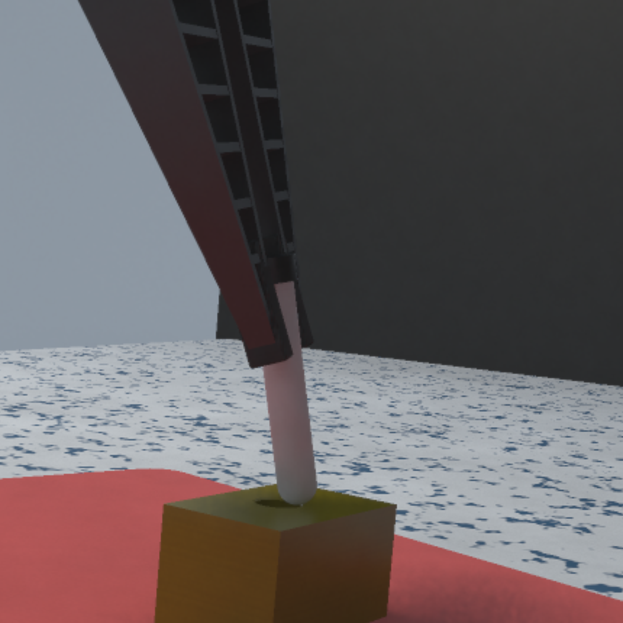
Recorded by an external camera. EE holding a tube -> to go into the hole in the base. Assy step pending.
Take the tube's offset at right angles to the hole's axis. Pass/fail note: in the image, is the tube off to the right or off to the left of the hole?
Off to the right
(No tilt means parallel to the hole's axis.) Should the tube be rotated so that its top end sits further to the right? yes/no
yes
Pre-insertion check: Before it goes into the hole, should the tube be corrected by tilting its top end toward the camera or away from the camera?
Its top end should be tilted 4° away from the camera.
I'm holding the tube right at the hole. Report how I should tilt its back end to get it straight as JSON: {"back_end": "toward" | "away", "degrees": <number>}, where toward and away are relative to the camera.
{"back_end": "away", "degrees": 4}
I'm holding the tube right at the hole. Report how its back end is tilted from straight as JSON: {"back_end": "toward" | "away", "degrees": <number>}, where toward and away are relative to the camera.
{"back_end": "toward", "degrees": 4}
